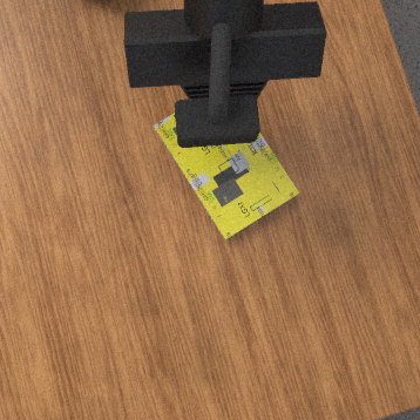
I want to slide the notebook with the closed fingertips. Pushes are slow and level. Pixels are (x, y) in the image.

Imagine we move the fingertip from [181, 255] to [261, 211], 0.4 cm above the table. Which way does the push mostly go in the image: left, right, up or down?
right

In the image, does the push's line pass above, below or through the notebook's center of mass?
Below it

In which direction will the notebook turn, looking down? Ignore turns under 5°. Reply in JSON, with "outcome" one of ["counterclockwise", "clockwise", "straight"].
{"outcome": "counterclockwise"}
